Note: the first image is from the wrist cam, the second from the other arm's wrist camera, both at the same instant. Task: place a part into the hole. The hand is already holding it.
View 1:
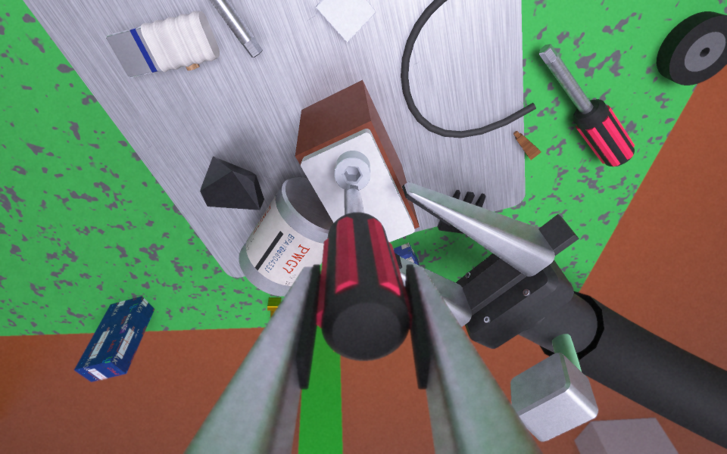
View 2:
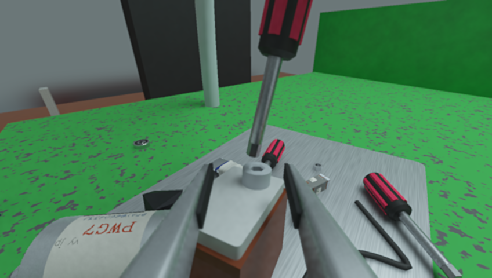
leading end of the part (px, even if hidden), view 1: (352, 191)
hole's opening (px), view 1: (352, 175)
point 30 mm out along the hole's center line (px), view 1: (351, 197)
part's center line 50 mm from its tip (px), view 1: (355, 223)
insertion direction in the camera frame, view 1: [0.00, -0.51, 0.86]
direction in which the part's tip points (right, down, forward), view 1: [-0.06, -0.37, 0.93]
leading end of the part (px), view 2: (252, 155)
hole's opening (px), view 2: (257, 167)
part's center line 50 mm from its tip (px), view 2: (269, 83)
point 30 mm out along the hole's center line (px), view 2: (260, 128)
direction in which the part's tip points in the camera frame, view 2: [-0.21, 0.94, 0.27]
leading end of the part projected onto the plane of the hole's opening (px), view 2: (251, 169)
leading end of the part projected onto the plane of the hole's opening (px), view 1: (352, 183)
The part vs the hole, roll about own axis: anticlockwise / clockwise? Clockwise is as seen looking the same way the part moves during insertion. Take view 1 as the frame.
clockwise
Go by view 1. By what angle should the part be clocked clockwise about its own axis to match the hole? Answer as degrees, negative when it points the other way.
-7
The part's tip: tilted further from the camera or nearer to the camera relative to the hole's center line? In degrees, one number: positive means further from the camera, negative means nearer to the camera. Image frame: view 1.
+9
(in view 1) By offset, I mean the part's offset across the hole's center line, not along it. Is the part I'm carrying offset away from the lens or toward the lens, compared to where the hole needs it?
It's offset away from the lens.
